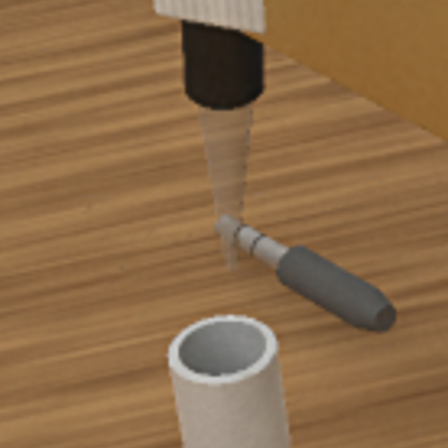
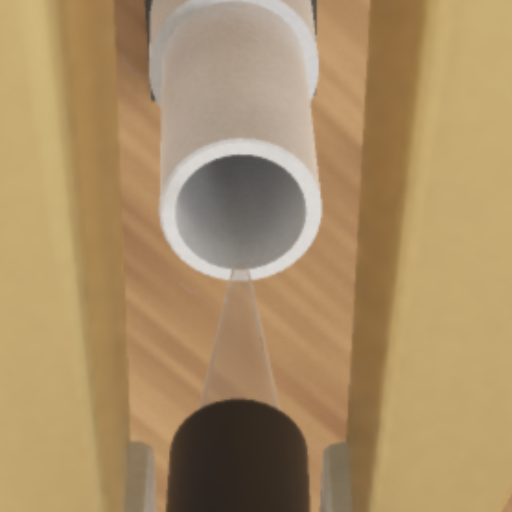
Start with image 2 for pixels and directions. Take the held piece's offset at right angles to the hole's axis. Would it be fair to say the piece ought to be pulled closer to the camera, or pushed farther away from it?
pushed
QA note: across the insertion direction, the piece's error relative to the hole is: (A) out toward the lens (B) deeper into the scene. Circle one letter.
A
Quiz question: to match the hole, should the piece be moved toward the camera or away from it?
Away from it
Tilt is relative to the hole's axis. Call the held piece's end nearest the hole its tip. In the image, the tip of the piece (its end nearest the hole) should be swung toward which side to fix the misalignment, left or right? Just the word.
left
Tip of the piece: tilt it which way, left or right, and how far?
2° to the left
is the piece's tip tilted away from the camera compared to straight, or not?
yes
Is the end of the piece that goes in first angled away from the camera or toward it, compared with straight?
away
